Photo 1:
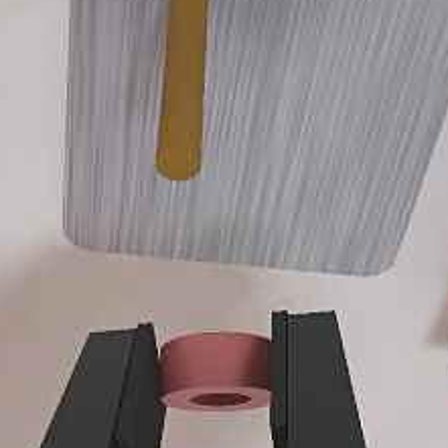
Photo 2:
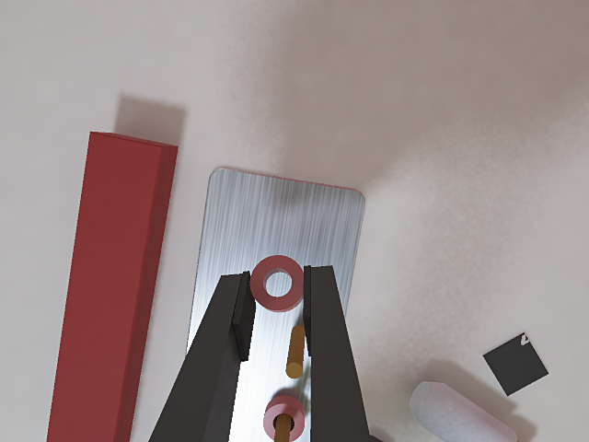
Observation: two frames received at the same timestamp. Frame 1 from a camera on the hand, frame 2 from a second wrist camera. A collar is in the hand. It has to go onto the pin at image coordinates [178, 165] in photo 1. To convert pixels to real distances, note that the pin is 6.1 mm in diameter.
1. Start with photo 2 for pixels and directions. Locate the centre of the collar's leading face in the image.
(279, 285)

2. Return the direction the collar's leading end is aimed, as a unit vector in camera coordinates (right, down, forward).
[0.06, 0.26, 0.96]

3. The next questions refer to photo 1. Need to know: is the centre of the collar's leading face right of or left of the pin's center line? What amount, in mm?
Right, 7.0 mm

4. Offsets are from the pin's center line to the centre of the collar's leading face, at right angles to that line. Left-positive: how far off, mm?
-7.0 mm

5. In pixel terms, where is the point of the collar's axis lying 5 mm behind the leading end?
(219, 379)

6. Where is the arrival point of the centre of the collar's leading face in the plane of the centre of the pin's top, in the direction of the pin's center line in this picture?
(220, 316)

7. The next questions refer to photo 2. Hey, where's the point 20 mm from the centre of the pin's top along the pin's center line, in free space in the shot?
(291, 397)

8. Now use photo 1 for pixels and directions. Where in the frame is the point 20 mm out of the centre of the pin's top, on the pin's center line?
(170, 276)

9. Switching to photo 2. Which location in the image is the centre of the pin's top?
(294, 370)

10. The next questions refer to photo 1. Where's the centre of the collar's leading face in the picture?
(219, 347)

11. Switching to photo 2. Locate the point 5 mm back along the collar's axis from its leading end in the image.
(278, 283)

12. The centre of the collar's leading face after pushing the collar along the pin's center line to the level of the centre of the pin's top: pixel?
(281, 281)

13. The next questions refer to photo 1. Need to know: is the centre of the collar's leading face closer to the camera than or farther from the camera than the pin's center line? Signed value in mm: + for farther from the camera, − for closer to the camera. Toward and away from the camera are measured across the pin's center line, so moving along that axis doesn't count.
32.0

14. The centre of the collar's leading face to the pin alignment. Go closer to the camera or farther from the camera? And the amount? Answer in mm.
Closer, 32.0 mm

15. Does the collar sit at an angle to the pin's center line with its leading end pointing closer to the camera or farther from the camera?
Closer

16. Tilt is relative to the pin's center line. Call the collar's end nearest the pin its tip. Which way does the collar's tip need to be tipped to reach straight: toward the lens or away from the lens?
Away from the lens, by 22.8°.

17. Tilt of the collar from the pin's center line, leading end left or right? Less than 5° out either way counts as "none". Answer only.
none

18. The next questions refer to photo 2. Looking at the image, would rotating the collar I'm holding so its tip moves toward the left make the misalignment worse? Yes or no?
No

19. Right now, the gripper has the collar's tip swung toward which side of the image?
Right
